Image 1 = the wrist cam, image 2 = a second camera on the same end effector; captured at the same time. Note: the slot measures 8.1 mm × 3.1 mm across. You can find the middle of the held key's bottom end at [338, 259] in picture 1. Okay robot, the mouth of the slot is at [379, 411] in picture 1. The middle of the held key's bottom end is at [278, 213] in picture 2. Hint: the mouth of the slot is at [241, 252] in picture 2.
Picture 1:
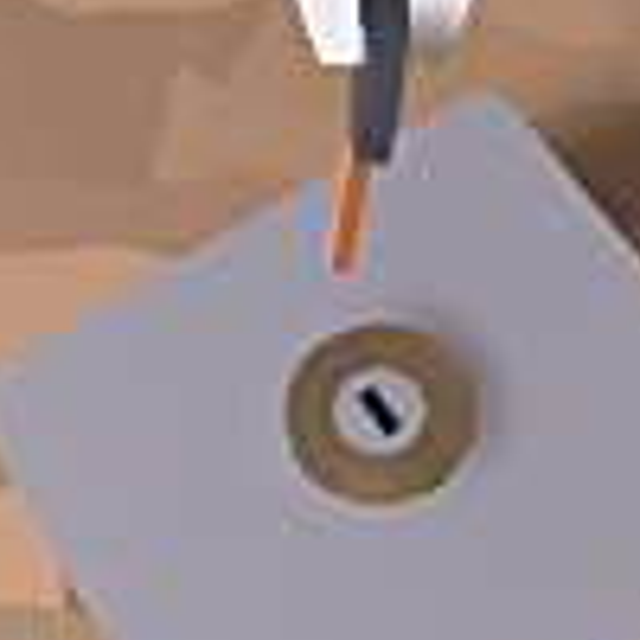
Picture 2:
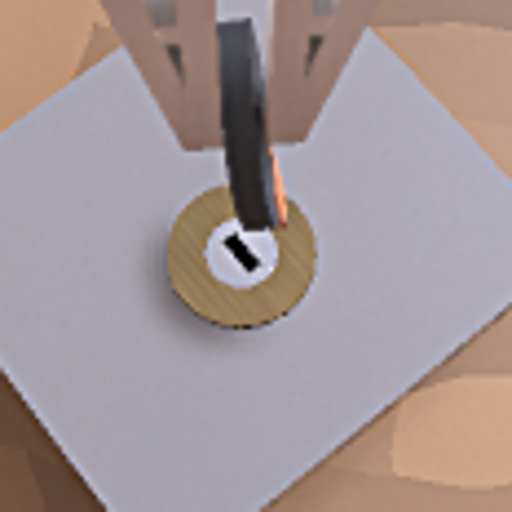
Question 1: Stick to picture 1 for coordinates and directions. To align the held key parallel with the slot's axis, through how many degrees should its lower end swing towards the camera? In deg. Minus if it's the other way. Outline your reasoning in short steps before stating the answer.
If it were straight, the held key would be seen about 26° from end-on
It's seen about 33° from end-on
Its upper end leans 33 - 26 = 7° further from the camera, so its lower end points nearer to the camera
Final answer: -7
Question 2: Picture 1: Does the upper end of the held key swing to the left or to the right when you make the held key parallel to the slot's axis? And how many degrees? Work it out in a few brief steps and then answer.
Lower end at [338, 259]
30 mm back along its center line: [365, 114]
If it were straight, that would be at [332, 137]
The difference has a component of 34.4 px to the right
At about 9.15 px/mm, that's 34.4 / 9.15 = 3.8 mm
Its upper end leans asin(3.8 / 30) = 7° that way, so its lower end points to the left
Final answer: Left, 7 deg
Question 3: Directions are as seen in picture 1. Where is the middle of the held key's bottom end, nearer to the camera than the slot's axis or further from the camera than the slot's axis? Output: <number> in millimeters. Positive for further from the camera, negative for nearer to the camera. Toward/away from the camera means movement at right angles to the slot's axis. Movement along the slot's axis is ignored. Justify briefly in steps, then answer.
Picture 1: lower end at [338, 259], slot at [379, 411]
Picture 2: lower end at [278, 213], slot at [241, 252]
Let g be the gap along the axis, d the offset away from picture 1's camera, and s the offset to the right in picture 1
s ≈ -4.9 mm
In picture 1 it looks 19.2 mm out along the axis: 0.34 g + 0.94 d + 0.03 s = 19.2
In picture 2 it looks 5.8 mm out along the axis: 0.31 g - 0.95 d - 0.1 s = 5.8
Solving: g = 38.0 mm, d = 6.8 mm
Final answer: 6.8
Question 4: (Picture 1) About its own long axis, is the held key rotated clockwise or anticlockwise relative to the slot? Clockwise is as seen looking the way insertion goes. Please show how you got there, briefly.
Across its lower end, its midline runs from [329, 258] to [348, 260]
Matched to the slot, that would run from [330, 263] to [347, 255]
So it's rolled about 34° clockwise
Final answer: Clockwise
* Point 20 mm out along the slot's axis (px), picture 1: [379, 360]
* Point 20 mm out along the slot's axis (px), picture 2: [241, 215]
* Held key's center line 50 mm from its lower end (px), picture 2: [238, 99]
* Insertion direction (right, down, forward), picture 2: [0.00, 0.17, 0.99]
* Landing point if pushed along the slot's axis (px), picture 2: [271, 284]
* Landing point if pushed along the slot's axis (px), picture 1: [345, 369]
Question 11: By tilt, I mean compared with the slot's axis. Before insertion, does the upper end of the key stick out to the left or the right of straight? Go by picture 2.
left
